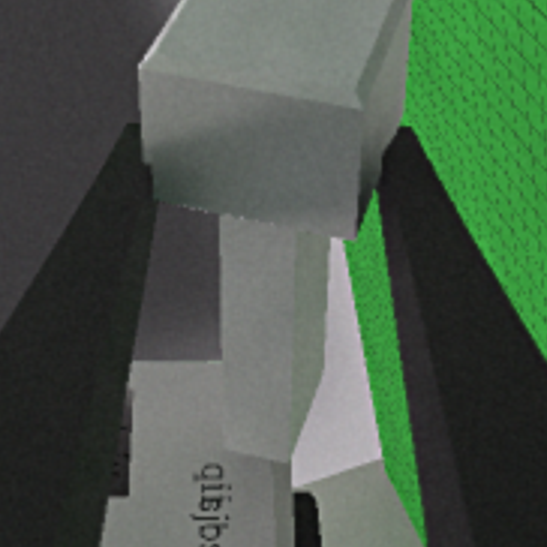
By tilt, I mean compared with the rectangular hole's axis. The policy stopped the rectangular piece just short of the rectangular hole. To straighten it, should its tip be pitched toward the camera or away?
Its tip should be pitched away from the camera.
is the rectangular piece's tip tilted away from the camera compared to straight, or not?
no
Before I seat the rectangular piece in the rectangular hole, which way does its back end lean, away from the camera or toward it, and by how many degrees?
Away from the camera, by 2 degrees.
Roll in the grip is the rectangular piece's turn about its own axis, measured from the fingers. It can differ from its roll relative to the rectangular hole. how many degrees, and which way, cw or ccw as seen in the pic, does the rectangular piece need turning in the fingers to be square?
16° ccw
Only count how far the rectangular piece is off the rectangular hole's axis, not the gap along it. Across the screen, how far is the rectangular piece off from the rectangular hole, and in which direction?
20 mm to the right
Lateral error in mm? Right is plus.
20 mm
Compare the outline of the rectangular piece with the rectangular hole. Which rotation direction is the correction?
Counterclockwise
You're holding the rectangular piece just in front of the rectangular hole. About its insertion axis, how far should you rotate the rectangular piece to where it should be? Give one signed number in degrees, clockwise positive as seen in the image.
-18°
